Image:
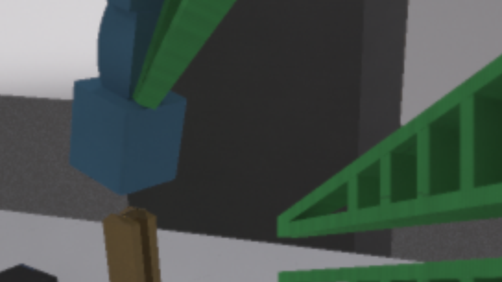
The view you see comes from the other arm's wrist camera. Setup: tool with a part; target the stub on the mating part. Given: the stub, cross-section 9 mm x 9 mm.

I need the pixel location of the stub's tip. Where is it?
x=128, y=211

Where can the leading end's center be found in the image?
x=123, y=171

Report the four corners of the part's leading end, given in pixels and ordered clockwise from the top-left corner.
x=66, y=163, x=125, y=148, x=177, y=179, x=120, y=197

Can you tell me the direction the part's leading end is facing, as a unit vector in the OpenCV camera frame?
[-0.22, 0.81, 0.54]

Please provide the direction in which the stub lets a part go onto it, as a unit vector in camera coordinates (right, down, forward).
[-0.01, 0.89, 0.45]

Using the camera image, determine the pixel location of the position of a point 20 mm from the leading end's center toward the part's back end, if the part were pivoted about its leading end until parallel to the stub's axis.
x=113, y=84

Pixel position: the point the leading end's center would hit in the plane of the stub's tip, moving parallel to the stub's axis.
x=127, y=211

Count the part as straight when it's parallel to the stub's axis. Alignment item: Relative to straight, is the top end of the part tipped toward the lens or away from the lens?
The top end is tipped 10.0° toward the lens.

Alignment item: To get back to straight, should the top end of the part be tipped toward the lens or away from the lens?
The top end should be tipped 10.0° away from the lens.

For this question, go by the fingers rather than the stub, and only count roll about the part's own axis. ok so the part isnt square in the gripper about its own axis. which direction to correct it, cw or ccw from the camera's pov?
cw

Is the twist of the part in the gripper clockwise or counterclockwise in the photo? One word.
counterclockwise

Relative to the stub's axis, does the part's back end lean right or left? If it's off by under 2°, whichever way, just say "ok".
Right

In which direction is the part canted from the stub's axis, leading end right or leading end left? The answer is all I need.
Left

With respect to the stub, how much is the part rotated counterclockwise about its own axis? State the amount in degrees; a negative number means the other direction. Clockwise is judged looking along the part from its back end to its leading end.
-6.5

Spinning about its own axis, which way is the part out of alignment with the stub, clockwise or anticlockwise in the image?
It's out clockwise.
